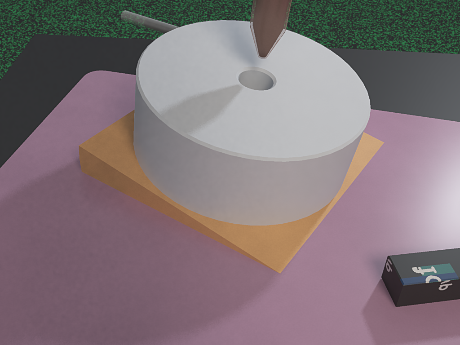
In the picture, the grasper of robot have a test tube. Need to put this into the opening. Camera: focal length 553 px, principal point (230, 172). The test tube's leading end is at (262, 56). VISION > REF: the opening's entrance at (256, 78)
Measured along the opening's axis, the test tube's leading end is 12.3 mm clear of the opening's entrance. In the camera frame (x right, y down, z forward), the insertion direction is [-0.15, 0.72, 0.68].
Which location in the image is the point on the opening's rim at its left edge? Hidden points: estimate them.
(238, 74)
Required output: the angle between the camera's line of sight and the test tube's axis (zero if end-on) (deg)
62°
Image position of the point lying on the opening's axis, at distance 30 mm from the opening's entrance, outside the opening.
(266, 32)
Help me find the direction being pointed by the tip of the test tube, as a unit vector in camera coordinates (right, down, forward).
[-0.12, 0.76, 0.64]
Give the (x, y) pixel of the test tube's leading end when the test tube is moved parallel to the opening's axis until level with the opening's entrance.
(258, 74)
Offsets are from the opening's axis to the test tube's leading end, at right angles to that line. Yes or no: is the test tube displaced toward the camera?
No
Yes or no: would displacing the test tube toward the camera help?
Yes
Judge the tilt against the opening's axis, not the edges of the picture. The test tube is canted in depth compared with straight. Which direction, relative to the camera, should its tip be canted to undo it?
Away from the camera
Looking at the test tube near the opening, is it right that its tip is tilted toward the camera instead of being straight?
Yes
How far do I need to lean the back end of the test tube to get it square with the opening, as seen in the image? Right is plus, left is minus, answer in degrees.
2°
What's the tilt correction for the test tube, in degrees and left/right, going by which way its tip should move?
2° left
